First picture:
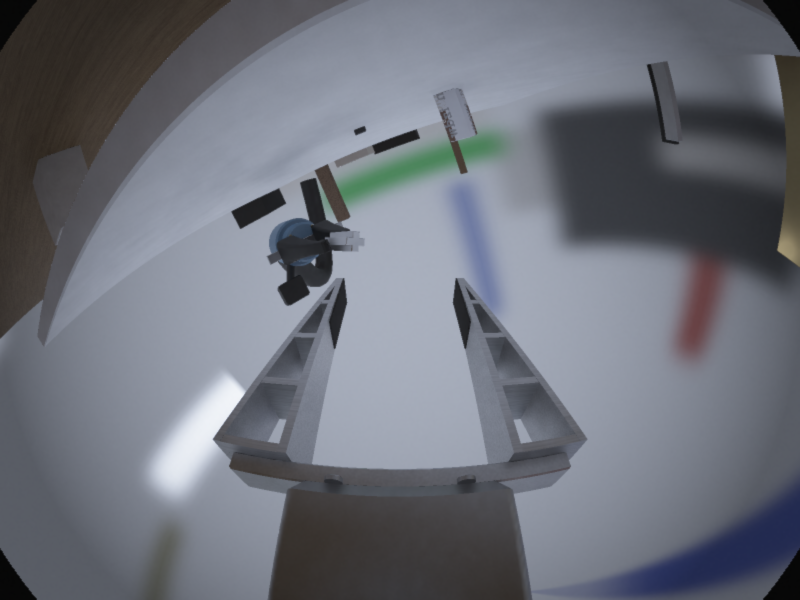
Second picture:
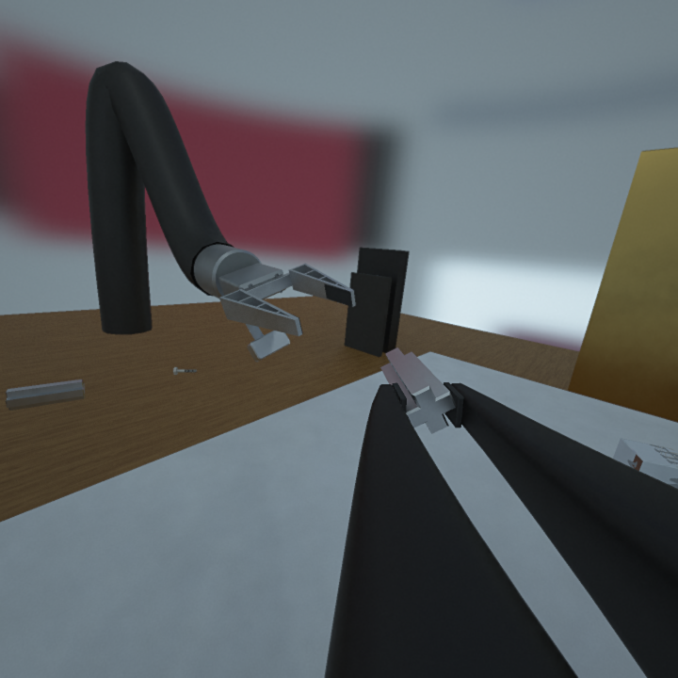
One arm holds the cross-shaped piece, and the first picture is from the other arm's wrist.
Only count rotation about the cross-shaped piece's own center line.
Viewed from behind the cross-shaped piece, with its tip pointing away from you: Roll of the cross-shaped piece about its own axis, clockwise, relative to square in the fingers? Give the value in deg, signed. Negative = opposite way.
-28
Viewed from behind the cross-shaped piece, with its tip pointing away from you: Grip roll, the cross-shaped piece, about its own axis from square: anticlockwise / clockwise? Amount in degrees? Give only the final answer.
anticlockwise, 28°
